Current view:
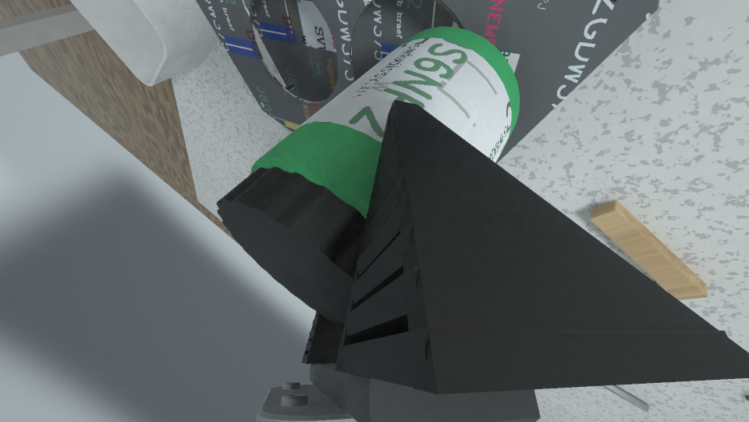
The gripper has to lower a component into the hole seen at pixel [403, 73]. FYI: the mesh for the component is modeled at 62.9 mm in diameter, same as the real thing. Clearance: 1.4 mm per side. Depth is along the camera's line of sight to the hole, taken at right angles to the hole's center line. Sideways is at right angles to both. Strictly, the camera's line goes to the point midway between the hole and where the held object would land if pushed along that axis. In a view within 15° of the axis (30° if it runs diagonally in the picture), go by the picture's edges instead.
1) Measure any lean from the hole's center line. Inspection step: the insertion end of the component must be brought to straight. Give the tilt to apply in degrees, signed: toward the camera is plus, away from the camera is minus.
-3°
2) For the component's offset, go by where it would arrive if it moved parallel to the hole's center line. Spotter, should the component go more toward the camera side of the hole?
No
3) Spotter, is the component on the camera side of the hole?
Yes
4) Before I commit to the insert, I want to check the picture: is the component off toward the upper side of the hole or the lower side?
It's off toward the lower side in the picture.
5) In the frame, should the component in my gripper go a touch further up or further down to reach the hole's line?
up
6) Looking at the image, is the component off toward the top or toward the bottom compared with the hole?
It's off toward the bottom of the image.
